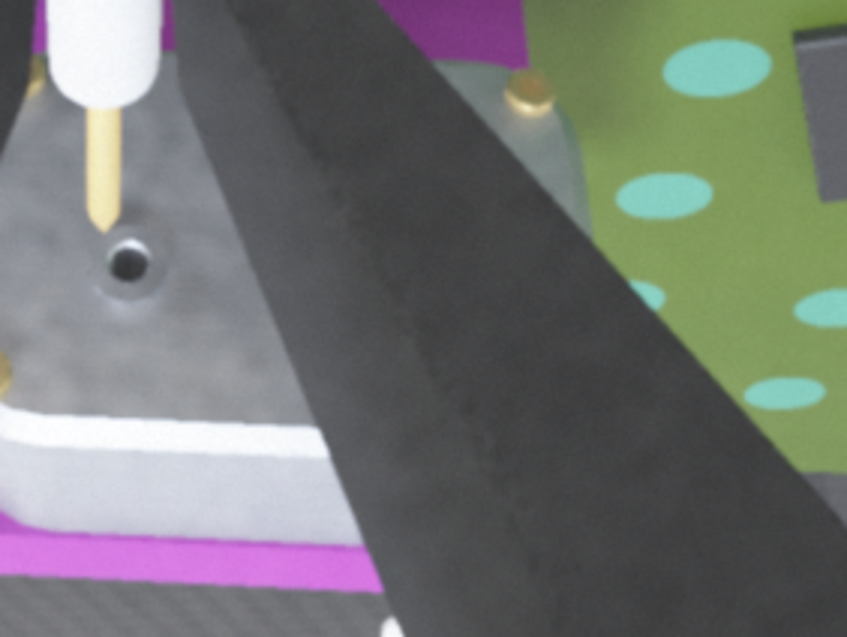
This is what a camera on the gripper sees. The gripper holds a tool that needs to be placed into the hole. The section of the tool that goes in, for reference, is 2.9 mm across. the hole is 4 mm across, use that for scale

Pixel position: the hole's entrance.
(129, 262)

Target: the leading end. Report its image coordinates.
(104, 230)

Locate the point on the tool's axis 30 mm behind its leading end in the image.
(104, 72)

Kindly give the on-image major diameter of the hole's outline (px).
38 px

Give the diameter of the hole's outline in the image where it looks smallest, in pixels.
36 px

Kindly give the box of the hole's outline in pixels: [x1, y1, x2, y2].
[109, 244, 148, 280]

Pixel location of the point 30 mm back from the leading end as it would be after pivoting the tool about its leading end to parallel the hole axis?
(90, 65)

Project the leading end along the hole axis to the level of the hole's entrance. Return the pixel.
(108, 279)

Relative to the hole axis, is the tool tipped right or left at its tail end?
Right

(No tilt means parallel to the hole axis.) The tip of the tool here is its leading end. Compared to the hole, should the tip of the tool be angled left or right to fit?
Right.

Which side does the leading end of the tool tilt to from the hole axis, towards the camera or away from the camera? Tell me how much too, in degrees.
Away, 1°

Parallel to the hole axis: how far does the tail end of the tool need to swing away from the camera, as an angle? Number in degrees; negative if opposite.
+1

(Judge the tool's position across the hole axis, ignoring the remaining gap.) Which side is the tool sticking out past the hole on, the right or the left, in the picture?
left

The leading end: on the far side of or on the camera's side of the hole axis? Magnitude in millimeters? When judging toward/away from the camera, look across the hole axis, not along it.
Camera's side, 1.7 mm

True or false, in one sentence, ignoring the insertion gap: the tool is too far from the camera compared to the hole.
False, it is not too far from the camera.
